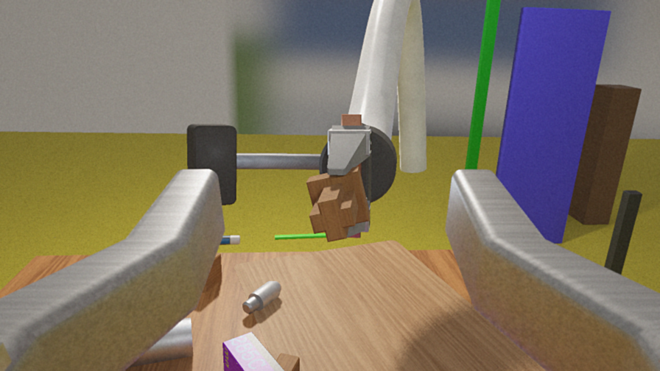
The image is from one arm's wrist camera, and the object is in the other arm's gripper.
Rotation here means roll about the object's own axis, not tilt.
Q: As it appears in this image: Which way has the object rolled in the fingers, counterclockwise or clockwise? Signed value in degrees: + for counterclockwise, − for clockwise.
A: 13.5
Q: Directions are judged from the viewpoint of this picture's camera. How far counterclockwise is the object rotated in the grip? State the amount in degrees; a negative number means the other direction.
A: 13.5
